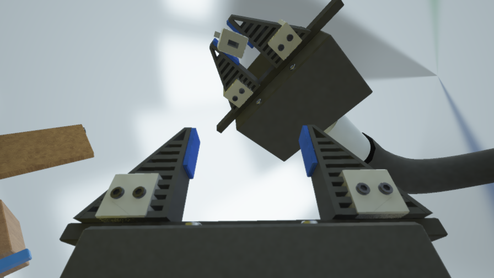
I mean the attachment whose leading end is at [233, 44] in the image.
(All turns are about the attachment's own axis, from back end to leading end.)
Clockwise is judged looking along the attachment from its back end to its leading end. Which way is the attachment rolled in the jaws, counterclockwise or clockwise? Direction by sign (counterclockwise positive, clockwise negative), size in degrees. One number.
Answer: -21
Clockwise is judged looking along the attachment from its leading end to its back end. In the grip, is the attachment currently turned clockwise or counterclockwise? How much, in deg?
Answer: 21° counterclockwise
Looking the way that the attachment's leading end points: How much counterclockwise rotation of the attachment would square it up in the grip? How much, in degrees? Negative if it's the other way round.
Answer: 21
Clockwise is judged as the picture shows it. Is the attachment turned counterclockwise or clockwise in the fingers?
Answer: counterclockwise
